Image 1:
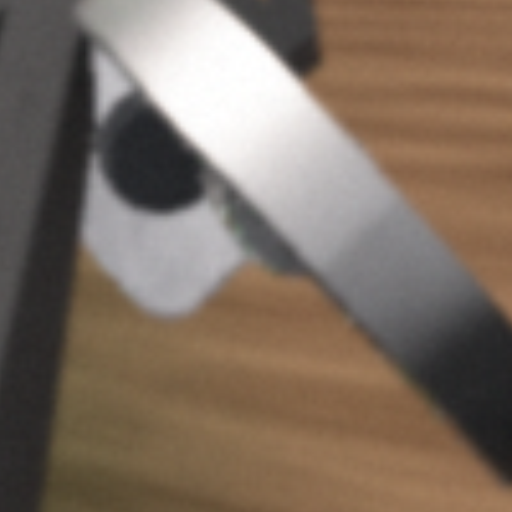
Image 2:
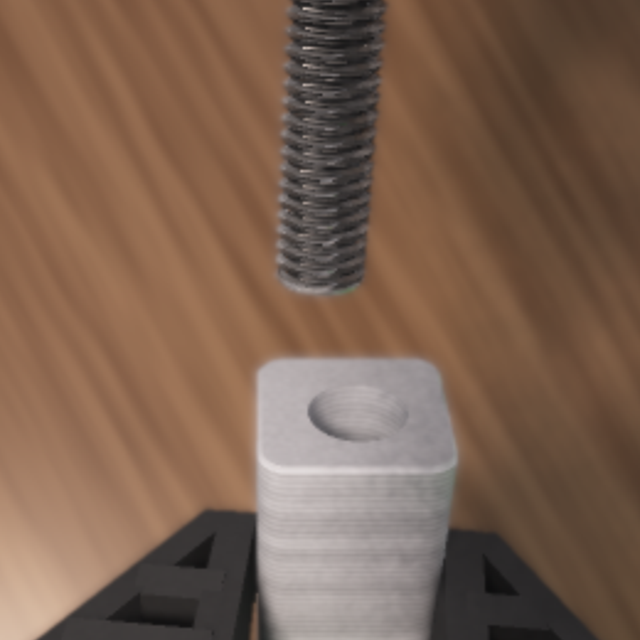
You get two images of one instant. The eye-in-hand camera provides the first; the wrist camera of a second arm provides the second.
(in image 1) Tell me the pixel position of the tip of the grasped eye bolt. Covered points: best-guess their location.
(265, 175)
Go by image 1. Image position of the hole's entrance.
(161, 148)
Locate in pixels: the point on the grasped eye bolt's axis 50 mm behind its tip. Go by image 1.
(341, 227)
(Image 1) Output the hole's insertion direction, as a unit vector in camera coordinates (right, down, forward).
[0.05, 0.05, 1.00]
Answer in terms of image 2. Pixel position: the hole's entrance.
(357, 412)
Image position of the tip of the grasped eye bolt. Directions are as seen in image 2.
(319, 279)
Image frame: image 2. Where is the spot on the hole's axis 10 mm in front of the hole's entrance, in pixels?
(365, 310)
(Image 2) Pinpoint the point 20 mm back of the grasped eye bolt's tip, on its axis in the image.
(335, 25)
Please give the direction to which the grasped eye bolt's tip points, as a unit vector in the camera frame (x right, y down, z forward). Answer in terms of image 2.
[-0.02, 0.78, 0.63]
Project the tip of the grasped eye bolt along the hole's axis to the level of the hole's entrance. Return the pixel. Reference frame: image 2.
(315, 374)
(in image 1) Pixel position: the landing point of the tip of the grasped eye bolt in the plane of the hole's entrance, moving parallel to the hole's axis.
(262, 181)
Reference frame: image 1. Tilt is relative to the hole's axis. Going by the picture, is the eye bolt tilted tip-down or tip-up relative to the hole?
tip-up
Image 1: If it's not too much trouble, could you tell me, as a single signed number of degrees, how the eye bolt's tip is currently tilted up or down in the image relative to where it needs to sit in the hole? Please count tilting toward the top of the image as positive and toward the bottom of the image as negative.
+5°
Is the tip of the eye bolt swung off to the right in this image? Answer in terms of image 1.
No.
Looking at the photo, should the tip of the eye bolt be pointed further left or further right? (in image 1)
It should be pointed further right.
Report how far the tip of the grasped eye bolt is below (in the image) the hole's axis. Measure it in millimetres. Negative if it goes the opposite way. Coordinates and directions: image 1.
2
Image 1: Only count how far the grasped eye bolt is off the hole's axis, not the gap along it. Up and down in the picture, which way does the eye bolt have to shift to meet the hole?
Up
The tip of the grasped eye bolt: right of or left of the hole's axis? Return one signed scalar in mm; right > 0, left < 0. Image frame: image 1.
7
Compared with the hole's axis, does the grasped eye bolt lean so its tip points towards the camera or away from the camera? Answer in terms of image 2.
towards
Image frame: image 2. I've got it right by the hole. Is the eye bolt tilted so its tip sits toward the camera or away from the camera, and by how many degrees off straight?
Tip toward the camera, 5°
